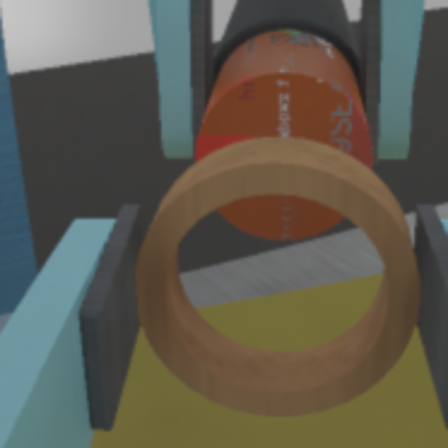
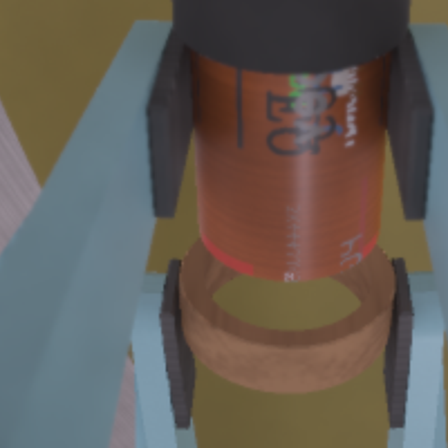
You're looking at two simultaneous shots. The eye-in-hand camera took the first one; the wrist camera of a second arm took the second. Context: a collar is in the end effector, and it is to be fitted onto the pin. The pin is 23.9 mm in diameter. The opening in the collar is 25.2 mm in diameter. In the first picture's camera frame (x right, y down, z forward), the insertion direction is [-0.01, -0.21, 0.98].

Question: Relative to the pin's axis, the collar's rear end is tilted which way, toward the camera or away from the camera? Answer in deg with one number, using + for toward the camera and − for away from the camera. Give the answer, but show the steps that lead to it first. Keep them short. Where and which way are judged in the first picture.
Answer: Leading end at (280, 262)
10 mm back along its center line: (276, 299)
If it were straight, that would be at (278, 299)
The difference has a component of 0.0 px toward the camera
At about 7.92 px/mm, that's 0.0 / 7.92 = 0.0 mm
Its rear end leans asin(0.0 / 10) = 0° that way
=> 0

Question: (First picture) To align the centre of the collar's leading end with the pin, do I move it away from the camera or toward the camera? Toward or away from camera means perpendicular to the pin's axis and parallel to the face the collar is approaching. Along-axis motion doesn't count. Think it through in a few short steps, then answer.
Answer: The first picture: leading end at (280, 262), pin at (284, 158)
The second picture: leading end at (287, 273), pin at (289, 223)
Let g be the gap along the axis, d the offset away from the first picture's camera, and s the offset to the right in the first picture
s ≈ 0.1 mm
In the first picture it looks 12.6 mm out along the axis: 0.32 g + 0.95 d = 12.6
In the second picture it looks 7.7 mm out along the axis: 0.79 g - 0.61 d - 0.02 s = 7.7
Solving: g = 15.9 mm, d = 7.9 mm
=> Toward

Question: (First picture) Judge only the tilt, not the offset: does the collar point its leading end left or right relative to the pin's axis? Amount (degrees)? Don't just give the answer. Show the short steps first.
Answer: Leading end at (280, 262)
10 mm back along its center line: (276, 299)
If it were straight, that would be at (278, 299)
The difference has a component of 2.6 px left
At about 9.0 px/mm, that's 2.6 / 9.0 = 0.3 mm
Its rear end leans asin(0.3 / 10) = 2° that way, so its leading end points right
=> Right, 2°
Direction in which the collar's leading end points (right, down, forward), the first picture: [0.02, -0.21, 0.98]
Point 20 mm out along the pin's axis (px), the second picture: (289, 328)
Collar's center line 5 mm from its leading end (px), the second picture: (286, 297)
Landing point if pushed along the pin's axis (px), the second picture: (288, 188)
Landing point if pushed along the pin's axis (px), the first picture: (282, 213)

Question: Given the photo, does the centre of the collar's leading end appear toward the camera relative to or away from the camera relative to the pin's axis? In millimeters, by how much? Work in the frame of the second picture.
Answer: Away, 8.0 mm

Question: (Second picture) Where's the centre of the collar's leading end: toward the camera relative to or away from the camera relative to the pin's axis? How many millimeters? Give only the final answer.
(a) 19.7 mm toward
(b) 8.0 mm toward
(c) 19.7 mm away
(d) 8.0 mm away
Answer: d

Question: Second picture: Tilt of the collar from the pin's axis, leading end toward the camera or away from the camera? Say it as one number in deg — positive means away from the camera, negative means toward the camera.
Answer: 0
